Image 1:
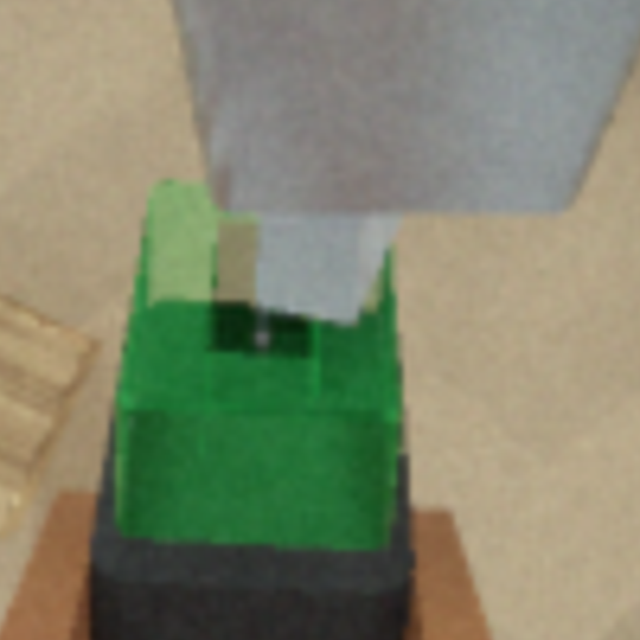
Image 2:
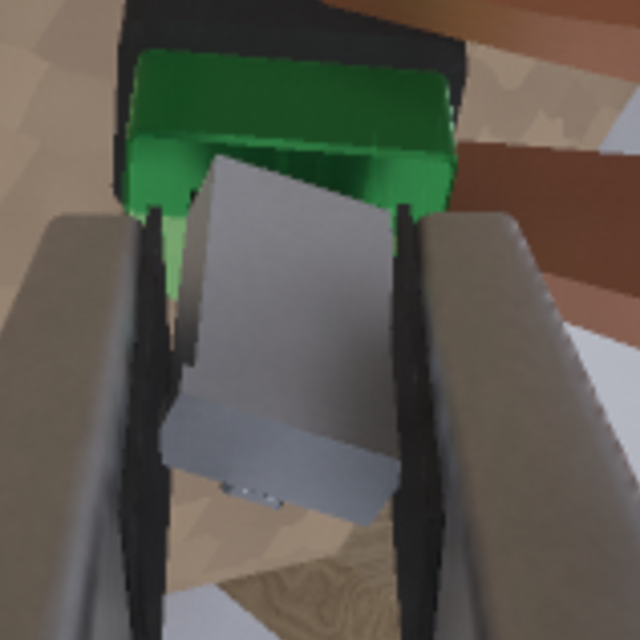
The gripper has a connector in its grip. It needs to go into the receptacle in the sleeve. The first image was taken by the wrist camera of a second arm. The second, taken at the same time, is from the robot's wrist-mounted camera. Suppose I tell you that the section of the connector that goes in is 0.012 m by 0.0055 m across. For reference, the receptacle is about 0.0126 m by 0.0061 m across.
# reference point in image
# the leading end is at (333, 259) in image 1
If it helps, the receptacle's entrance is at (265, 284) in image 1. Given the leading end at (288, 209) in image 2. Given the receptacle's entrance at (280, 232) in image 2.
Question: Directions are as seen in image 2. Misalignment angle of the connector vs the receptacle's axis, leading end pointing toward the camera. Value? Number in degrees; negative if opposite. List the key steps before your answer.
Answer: Leading end at (288, 209)
20 mm back along its center line: (277, 446)
If it were straight, that would be at (285, 444)
The difference has a component of 1.8 px away from the camera
At about 12.08 px/mm, that's 1.8 / 12.08 = 0.1 mm
Its rear end leans asin(0.1 / 20) = 0° that way
Answer: 0
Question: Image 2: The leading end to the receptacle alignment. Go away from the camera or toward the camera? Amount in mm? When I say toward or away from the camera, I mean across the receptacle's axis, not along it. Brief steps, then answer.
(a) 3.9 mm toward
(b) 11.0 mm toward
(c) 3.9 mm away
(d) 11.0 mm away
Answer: Image 2: leading end at (288, 209), receptacle at (280, 232)
Image 1: leading end at (333, 259), receptacle at (265, 284)
Let g be the gap along the axis, d the offset away from image 2's camera, and s the offset to the right in image 2
s ≈ 0.5 mm
In image 2 it looks -1.5 mm out along the axis: 0.66 g + 0.75 d = -1.5
In image 1 it looks 3.9 mm across the axis (right is positive): -1.0 d + 0.09 s = 3.9
Solving: g = 2.1 mm, d = -3.9 mm
Answer: c
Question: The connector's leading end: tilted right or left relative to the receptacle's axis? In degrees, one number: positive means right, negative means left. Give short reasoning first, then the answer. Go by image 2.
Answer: Leading end at (288, 209)
20 mm back along its center line: (277, 446)
If it were straight, that would be at (285, 444)
The difference has a component of 7.8 px left
At about 18.15 px/mm, that's 7.8 / 18.15 = 0.4 mm
Its rear end leans asin(0.4 / 20) = 1° that way, so its leading end points right
Answer: 1
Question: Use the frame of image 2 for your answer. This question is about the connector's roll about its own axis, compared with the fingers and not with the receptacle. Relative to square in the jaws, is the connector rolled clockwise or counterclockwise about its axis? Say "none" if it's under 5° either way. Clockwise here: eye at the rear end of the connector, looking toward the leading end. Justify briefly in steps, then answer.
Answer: Across its leading end, its midline runs from (202, 181) to (373, 237)
Square in the fingers, that would run from (196, 207) to (381, 211)
So it's rolled about 22° clockwise
Answer: Clockwise
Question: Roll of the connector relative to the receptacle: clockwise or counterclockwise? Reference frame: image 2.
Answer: Clockwise
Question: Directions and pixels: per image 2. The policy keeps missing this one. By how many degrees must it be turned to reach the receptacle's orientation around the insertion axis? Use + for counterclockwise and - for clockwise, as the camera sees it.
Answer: 16°
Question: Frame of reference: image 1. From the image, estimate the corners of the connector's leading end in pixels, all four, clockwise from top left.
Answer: (316, 197), (404, 214), (353, 329), (255, 308)
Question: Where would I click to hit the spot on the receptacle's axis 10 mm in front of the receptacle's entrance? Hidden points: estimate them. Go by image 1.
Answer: (272, 137)
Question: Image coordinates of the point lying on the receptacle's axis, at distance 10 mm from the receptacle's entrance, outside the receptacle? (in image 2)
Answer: (278, 337)
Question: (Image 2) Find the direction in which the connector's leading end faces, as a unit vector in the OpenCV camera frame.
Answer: [0.12, -0.64, 0.76]
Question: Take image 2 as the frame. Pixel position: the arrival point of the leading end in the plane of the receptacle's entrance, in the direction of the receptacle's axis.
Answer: (288, 188)
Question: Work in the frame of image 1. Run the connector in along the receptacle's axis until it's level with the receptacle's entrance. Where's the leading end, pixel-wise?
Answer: (331, 289)
